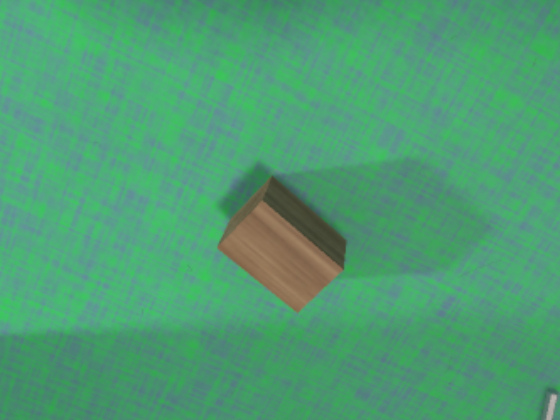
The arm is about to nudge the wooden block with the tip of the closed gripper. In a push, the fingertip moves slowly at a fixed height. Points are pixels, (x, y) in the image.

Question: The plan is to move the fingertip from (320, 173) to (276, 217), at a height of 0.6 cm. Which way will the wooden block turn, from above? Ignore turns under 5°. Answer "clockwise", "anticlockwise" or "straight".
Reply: anticlockwise
